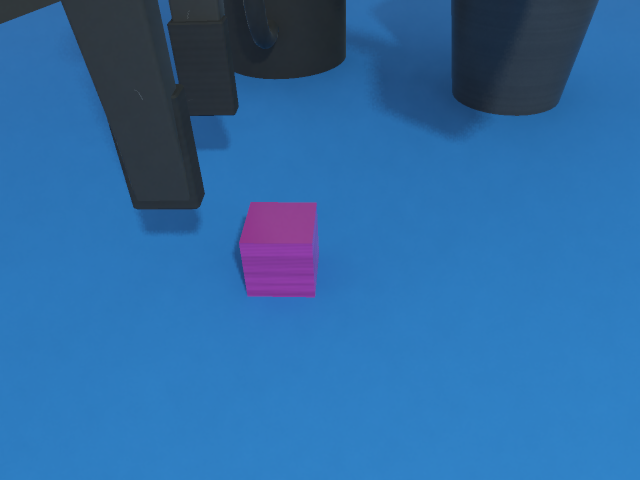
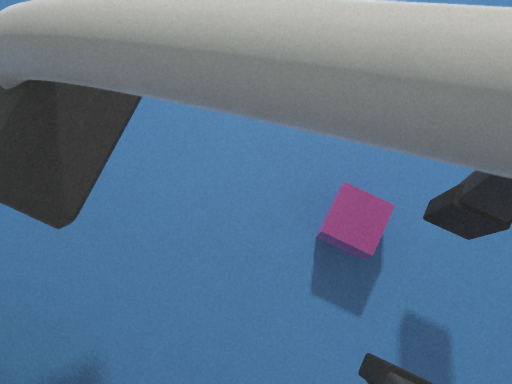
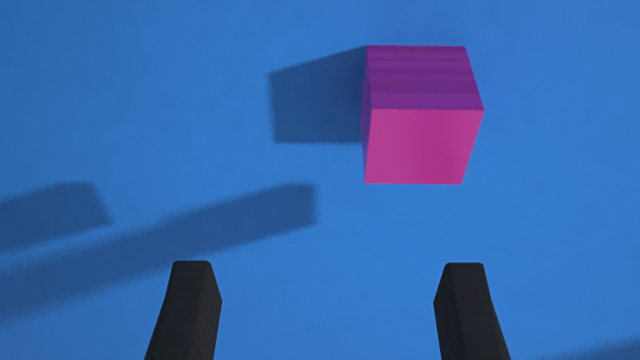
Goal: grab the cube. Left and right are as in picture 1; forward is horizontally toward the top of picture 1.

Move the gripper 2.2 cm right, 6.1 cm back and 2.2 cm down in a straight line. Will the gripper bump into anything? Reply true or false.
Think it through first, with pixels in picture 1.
Path of the gripper's tip: (194, 150) to (251, 341)
Height above the table: 3.6 cm to 1.4 cm
After 4.6 cm, a finger hits the cube at (271, 213).
Answer: true
